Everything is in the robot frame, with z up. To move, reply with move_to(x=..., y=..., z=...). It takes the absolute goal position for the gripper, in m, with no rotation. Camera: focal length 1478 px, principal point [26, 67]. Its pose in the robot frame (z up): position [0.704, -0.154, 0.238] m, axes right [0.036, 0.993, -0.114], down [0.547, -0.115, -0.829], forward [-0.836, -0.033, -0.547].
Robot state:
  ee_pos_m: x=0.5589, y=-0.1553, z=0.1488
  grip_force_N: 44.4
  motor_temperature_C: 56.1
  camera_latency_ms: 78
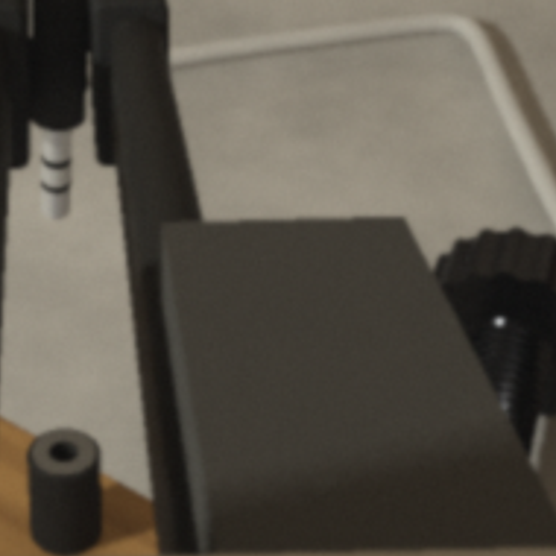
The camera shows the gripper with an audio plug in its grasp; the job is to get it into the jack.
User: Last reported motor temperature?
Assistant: 56.1 C

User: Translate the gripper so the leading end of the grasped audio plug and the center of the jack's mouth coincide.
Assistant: move_to(x=0.5626, y=-0.1582, z=0.1117)
